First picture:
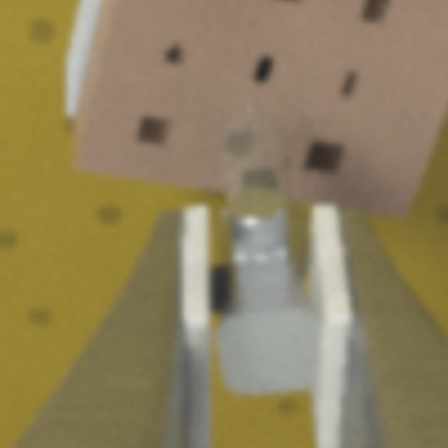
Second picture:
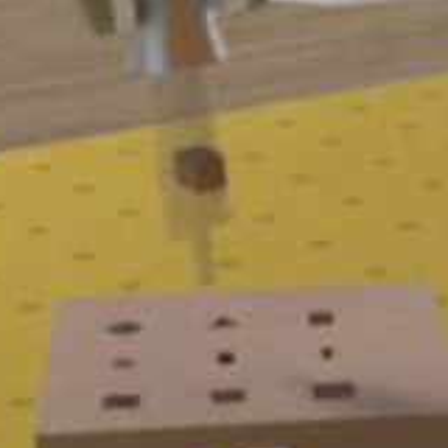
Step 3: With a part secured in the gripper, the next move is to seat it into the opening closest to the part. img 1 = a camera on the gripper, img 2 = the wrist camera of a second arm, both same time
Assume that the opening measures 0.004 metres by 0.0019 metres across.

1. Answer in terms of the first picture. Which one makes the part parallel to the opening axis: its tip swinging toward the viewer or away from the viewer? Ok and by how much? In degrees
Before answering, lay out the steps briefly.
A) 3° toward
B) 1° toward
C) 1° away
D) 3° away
If it were straight, the part would be seen about 34° from end-on
It's seen about 31° from end-on
Its back end leans 34 - 31 = 3° toward the viewer, so its tip points away from the viewer
Answer: A
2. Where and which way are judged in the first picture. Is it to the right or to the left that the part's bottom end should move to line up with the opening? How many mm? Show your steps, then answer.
Tip at x=254, y=112, opening at x=263, y=70
Gap along the axis ≈ 9.8 mm
Pushed straight in, it lands at x=246, y=72
Its miss has a component of 17.6 px to the left
Scale that way ≈ 7.61 px/mm
Offset = 17.6 / 7.61 = 2.3 mm
Answer: 2.3 mm right
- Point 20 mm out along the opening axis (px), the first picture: x=284, y=156
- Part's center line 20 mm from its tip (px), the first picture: x=261, y=204
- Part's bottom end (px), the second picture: x=204, y=282
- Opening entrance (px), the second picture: x=226, y=358
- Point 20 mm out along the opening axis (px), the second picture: x=220, y=196
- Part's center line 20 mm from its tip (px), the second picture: x=184, y=118
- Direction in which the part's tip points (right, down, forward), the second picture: [0.10, 0.97, 0.20]
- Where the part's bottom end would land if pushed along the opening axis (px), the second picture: x=207, y=361
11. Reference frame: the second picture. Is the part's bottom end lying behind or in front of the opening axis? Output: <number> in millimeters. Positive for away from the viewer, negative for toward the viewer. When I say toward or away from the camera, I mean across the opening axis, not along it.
-0.8
